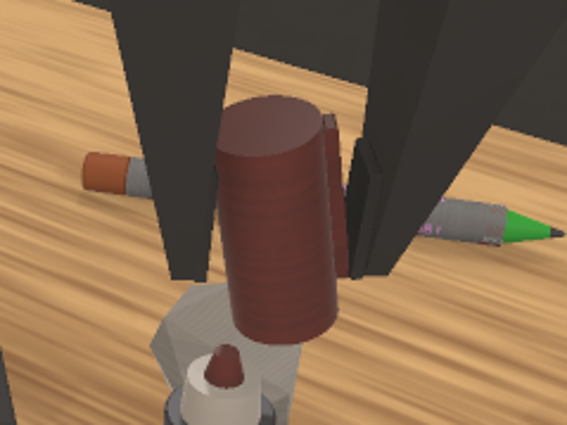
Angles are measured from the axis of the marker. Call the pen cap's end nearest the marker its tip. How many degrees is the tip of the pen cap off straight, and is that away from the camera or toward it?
4°, away from the camera

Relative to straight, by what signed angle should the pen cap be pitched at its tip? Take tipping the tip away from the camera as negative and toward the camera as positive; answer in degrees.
+4°

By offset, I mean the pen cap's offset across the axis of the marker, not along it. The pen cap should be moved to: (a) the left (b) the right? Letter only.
a

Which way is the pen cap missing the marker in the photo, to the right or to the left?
It's missing it to the right.

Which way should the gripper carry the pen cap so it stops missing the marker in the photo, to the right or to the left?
It should carry it to the left.

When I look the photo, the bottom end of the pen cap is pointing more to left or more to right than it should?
right

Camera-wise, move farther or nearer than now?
Nearer
